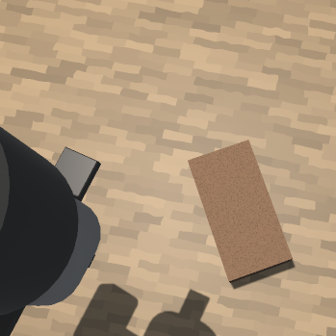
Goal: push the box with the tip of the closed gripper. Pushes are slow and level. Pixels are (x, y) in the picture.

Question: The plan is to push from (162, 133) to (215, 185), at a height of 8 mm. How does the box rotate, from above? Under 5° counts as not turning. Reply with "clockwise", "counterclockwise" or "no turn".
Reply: no turn
